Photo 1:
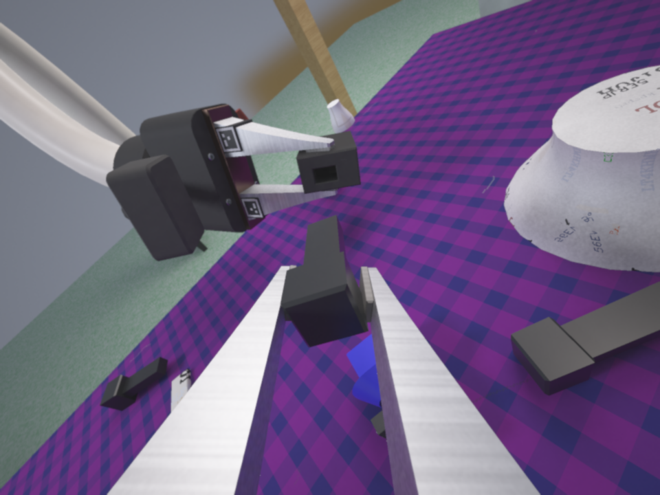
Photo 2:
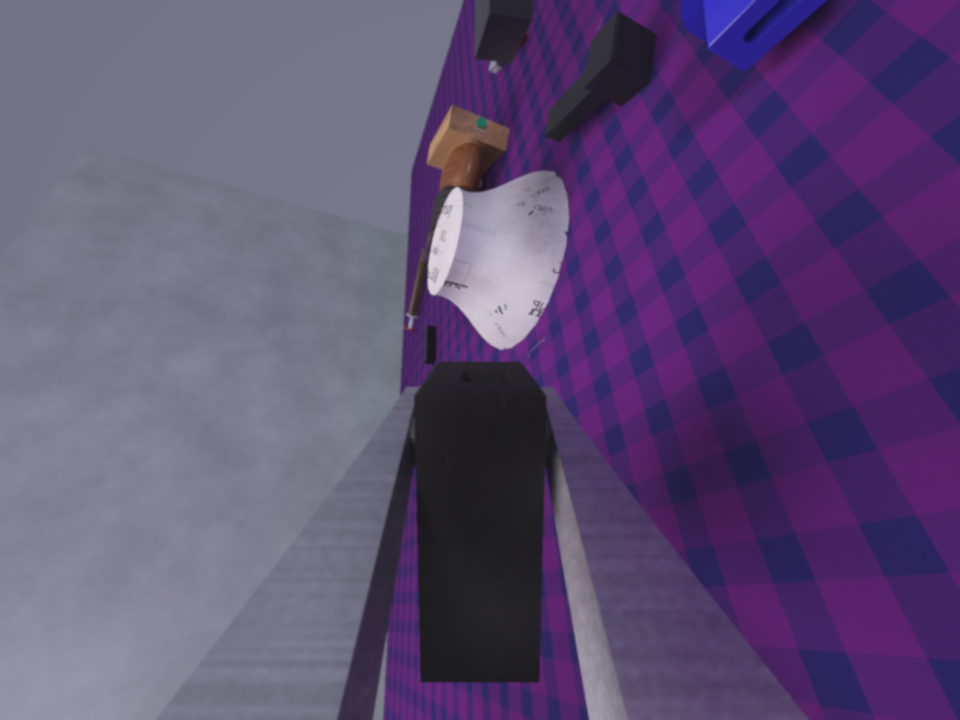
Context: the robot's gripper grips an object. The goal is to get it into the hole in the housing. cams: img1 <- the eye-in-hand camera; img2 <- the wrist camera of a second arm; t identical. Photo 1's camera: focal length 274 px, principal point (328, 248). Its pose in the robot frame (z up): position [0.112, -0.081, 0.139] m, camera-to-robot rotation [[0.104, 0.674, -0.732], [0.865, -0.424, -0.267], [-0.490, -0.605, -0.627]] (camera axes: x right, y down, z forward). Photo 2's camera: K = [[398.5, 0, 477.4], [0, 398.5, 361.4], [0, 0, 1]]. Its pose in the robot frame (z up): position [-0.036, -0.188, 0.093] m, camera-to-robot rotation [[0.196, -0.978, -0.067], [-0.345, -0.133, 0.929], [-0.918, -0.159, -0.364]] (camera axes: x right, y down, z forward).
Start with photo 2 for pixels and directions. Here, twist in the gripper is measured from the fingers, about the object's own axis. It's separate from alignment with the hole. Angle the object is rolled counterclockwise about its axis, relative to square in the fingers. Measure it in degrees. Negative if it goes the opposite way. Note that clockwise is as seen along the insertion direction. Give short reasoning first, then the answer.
Across its tip, its midline runs from (481, 38) to (521, 43)
Square in the fingers, that would run from (481, 43) to (522, 38)
So it's rolled about 22° counterclockwise
Answer: 22
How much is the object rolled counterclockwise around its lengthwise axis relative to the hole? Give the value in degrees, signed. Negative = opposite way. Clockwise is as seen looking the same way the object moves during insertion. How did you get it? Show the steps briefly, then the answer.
Across its tip, its midline runs from (481, 38) to (521, 43)
Matched to the hole, that would run from (481, 40) to (522, 40)
So it's rolled about 11° counterclockwise
Answer: 11
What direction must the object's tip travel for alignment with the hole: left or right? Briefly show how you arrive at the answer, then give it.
Tip at (501, 40), hole at (486, 374)
Gap along the axis ≈ 65.4 mm
Pushed straight in, it lands at (499, 374)
Its miss has a component of 12.9 px right
Scale that way ≈ 4.63 px/mm
Offset = 12.9 / 4.63 = 2.8 mm
Answer: left
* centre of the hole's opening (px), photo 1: (325, 174)
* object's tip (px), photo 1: (325, 227)
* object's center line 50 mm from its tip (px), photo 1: (326, 312)
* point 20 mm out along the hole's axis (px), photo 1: (325, 185)
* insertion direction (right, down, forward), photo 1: [0.00, -0.53, 0.85]
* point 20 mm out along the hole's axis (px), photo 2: (486, 280)
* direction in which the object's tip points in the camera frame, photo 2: [0.00, 0.99, 0.13]
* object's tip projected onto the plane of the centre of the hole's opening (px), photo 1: (326, 179)
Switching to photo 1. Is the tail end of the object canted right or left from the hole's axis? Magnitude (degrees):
right, 1 deg
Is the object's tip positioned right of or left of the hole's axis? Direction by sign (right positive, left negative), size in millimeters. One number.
0.7
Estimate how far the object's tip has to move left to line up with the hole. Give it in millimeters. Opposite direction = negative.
0.7
